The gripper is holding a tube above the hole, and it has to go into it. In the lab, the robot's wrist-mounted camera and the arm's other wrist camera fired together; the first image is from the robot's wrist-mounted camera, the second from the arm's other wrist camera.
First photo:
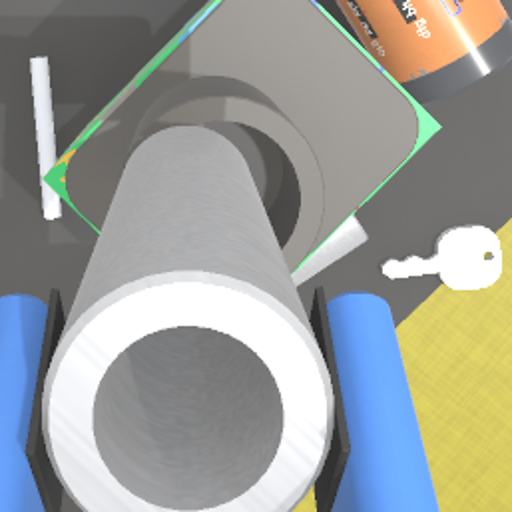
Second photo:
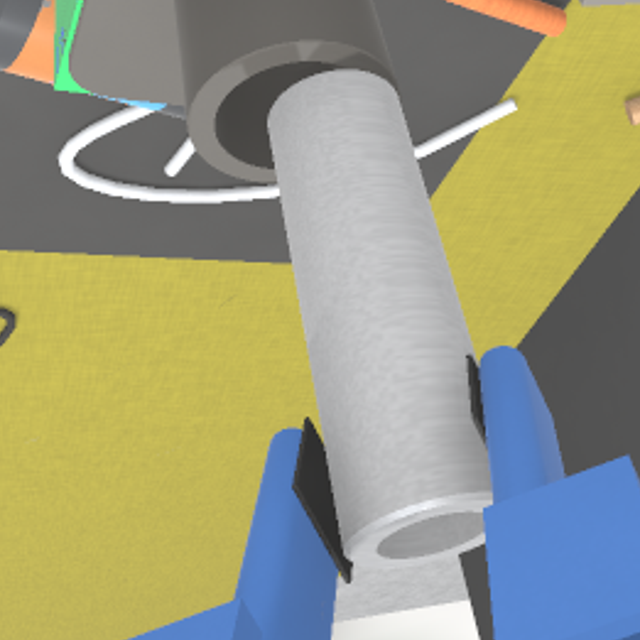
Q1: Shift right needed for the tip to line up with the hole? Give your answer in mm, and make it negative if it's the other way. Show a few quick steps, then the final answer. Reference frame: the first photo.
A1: Tip at (186, 191), hole at (221, 199)
Gap along the axis ≈ 1.4 mm
Pushed straight in, it lands at (186, 189)
Its miss has a component of 34.4 px left
Scale that way ≈ 4.96 px/mm
Offset = 34.4 / 4.96 = 6.9 mm
Final answer: 6.9
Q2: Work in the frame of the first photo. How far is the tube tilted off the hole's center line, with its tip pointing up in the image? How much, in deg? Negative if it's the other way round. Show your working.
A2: Tip at (186, 191)
50 mm back along its center line: (187, 287)
If it were straight, that would be at (187, 287)
The difference has a component of 0.0 px down in the image
At about 7.49 px/mm, that's 0.0 / 7.49 = 0.0 mm
Its rear end leans asin(0.0 / 50) = 0° that way
Final answer: 0
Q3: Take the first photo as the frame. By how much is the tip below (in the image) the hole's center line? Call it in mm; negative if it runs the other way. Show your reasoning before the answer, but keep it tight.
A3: Tip at (186, 191), hole at (221, 199)
Gap along the axis ≈ 1.4 mm
Pushed straight in, it lands at (186, 189)
Its miss has a component of 10.7 px up in the image
Scale that way ≈ 4.9 px/mm
Offset = 10.7 / 4.9 = 2.2 mm
Final answer: -2.2
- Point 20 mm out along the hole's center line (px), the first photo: (226, 230)
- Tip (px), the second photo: (334, 116)
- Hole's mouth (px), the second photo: (296, 118)
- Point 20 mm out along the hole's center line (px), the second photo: (313, 200)
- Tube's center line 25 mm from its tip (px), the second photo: (359, 219)
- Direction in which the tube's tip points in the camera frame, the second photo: [-0.23, -0.73, 0.65]
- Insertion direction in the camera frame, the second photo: [-0.23, -0.73, 0.65]
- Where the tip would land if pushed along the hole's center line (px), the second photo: (333, 110)
